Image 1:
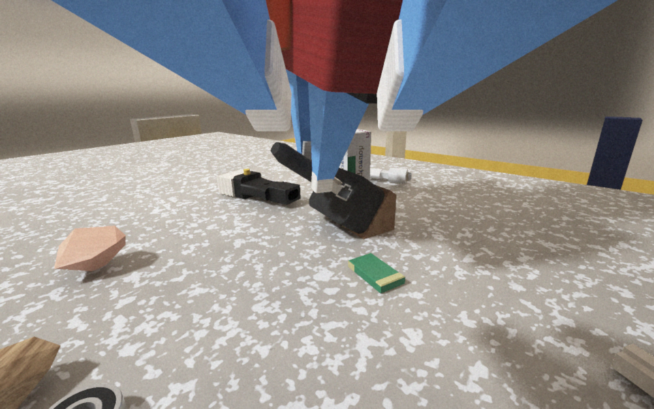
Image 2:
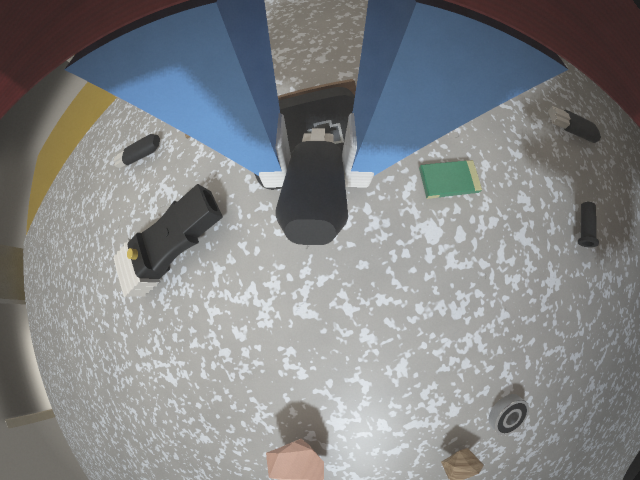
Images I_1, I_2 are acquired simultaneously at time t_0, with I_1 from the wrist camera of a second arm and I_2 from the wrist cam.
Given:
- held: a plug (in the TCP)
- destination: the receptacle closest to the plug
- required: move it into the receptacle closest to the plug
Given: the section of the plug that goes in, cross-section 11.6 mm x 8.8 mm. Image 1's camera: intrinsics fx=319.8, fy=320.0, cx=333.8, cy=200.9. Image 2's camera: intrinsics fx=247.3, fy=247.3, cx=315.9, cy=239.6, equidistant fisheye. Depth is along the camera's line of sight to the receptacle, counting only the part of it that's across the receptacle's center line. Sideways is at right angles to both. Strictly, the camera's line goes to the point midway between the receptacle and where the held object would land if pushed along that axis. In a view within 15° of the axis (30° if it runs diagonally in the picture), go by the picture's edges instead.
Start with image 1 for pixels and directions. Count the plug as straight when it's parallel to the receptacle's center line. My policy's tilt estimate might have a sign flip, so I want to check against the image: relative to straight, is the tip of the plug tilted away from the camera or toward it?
The tip is tilted toward the camera.

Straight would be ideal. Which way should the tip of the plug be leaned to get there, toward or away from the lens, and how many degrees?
Away from the lens, 2°

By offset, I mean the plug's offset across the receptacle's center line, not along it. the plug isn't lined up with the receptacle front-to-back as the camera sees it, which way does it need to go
forward, toward the camera

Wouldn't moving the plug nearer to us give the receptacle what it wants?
Yes

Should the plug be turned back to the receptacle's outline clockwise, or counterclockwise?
counterclockwise

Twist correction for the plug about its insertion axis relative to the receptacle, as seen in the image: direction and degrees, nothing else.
counterclockwise 14°
